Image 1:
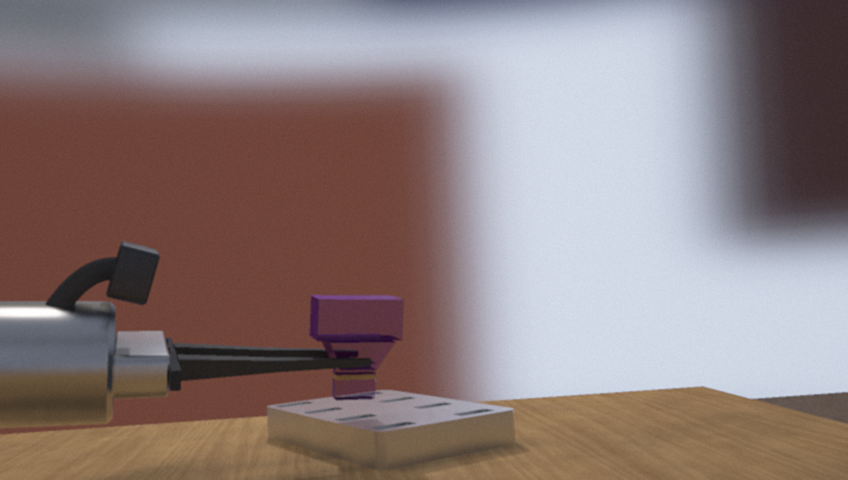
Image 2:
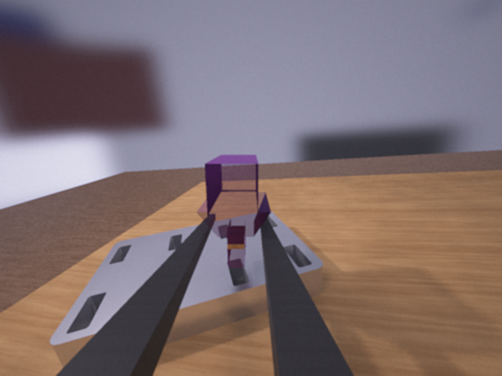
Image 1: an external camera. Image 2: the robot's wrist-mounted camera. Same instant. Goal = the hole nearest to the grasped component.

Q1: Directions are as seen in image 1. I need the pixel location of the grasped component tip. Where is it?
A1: (353, 398)
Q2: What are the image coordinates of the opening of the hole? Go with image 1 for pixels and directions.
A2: (356, 417)
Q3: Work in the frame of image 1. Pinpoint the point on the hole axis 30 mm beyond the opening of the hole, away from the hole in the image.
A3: (354, 373)
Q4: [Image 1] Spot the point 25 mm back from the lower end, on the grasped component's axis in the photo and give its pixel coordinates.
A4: (354, 361)
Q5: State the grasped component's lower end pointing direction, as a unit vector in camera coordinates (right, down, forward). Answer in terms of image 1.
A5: [-0.04, 1.00, 0.02]
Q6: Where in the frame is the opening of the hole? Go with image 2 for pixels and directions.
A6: (237, 270)
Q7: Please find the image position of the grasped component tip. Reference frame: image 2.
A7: (237, 256)
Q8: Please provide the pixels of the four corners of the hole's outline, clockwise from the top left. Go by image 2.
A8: (226, 261), (240, 257), (249, 282), (233, 286)
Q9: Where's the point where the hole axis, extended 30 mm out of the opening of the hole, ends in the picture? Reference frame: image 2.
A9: (232, 234)
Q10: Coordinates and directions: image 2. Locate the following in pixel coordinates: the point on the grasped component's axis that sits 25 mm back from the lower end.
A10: (236, 223)
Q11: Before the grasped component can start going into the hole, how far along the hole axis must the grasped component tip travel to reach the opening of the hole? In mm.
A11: 13.5 mm
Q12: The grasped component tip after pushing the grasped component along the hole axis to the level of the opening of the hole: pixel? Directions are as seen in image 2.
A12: (239, 272)
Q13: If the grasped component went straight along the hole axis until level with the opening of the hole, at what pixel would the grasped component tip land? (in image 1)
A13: (354, 418)
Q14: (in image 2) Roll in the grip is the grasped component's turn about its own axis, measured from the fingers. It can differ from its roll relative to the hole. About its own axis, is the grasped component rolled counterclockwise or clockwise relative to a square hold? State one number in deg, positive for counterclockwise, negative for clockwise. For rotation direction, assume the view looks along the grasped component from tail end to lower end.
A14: 0.0
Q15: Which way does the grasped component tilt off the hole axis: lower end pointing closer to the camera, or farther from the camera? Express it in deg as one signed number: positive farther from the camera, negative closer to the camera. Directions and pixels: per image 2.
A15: -2.6
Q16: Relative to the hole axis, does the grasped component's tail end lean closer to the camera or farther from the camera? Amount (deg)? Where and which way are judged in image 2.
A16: 2.6 degrees farther
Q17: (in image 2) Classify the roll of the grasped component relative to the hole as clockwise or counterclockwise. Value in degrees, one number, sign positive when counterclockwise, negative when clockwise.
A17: -15.5
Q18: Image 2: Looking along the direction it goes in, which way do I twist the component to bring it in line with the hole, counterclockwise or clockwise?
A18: Twist it 15.5° counterclockwise.
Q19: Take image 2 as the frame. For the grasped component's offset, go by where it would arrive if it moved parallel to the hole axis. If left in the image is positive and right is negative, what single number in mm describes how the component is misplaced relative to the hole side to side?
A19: -1.5 mm
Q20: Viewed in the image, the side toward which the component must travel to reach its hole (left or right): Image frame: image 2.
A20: Left
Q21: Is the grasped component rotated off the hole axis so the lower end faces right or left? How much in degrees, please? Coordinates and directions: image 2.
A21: 6.0 degrees left
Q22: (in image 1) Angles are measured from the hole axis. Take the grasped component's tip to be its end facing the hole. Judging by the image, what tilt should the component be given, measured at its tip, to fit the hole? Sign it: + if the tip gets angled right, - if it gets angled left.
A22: 4.7°
